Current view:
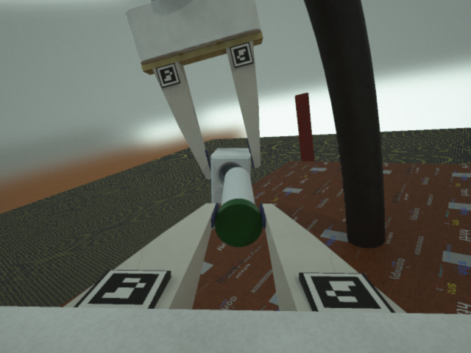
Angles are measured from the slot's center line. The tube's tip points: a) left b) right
a
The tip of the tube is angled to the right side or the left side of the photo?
It is angled to the left side.
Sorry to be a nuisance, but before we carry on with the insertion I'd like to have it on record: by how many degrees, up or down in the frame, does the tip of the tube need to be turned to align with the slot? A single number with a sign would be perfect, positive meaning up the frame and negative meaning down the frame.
-5°
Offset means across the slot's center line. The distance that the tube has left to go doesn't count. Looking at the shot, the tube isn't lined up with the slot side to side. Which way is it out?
Right
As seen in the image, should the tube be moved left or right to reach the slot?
Left
